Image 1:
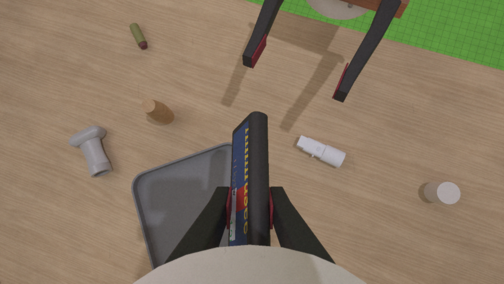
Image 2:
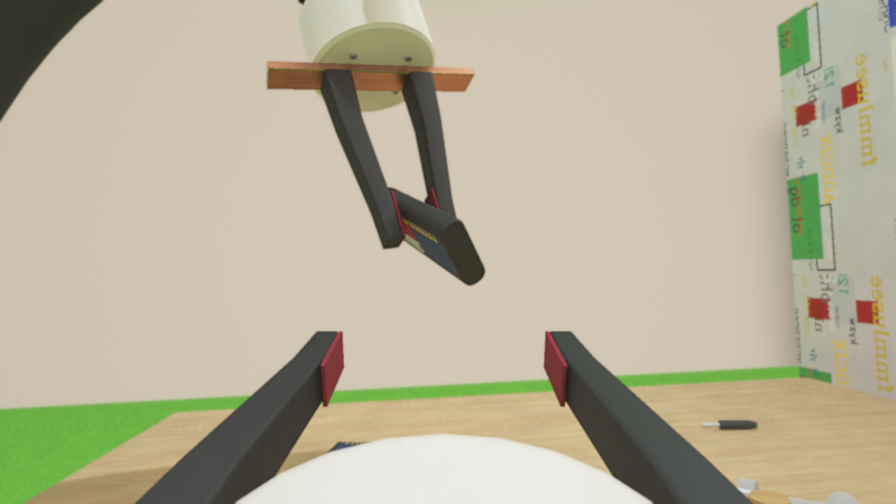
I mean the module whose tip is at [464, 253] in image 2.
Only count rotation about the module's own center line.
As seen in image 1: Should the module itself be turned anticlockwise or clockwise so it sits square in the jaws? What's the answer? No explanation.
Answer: Anticlockwise
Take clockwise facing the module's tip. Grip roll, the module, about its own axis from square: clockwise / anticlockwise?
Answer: Anticlockwise
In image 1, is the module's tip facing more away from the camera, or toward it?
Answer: Away
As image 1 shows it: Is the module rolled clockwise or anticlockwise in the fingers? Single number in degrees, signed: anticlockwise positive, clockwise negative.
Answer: -28
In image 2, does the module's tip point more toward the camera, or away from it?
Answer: Toward
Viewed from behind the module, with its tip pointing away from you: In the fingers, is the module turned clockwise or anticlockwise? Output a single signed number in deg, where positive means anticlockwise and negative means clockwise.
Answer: -28
